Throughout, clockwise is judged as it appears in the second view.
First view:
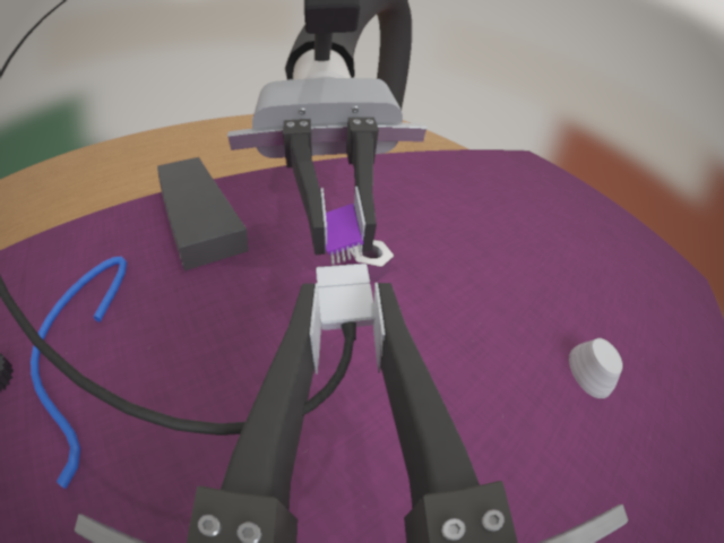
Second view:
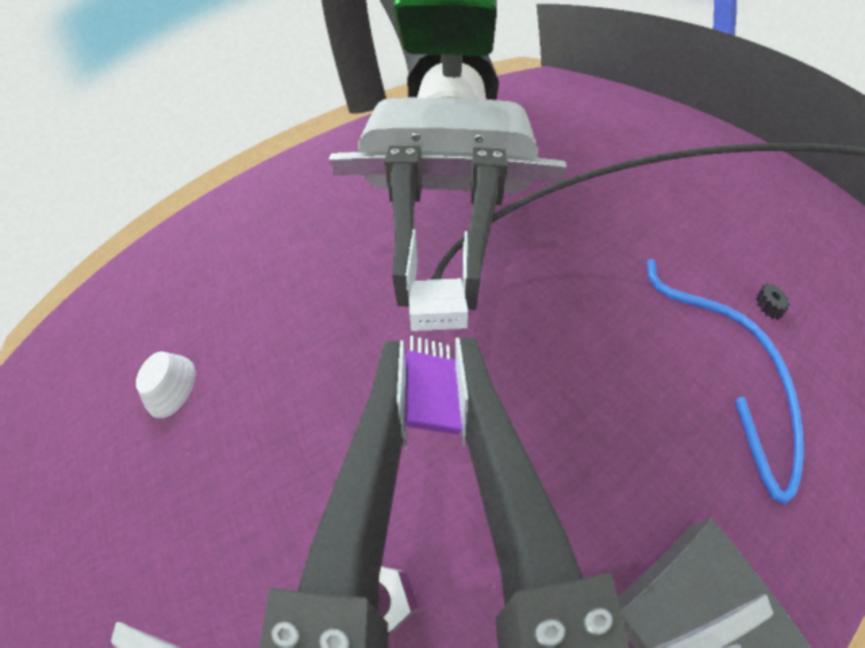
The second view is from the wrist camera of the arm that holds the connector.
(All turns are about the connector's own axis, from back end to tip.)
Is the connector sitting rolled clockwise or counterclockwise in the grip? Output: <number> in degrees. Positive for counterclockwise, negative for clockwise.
-21.5
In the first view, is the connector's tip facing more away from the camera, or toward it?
Toward
